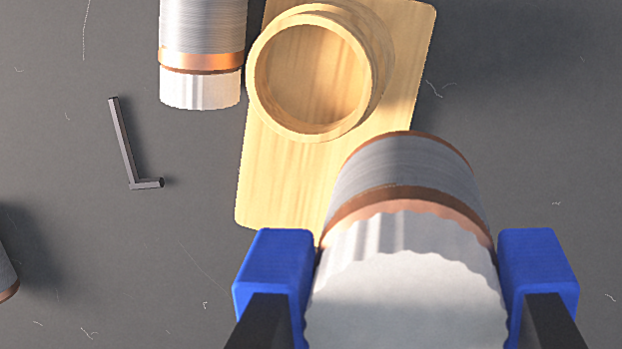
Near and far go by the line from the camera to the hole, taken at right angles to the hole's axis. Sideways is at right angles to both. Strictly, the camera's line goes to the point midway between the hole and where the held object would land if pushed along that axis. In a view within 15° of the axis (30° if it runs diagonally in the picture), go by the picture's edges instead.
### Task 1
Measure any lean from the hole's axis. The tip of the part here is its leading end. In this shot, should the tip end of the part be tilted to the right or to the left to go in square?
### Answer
It should be tilted to the right.

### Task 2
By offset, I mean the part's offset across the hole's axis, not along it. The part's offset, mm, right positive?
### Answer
35.4 mm

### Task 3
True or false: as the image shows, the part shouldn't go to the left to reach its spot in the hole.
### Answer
False

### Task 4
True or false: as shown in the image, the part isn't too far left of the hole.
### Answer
True
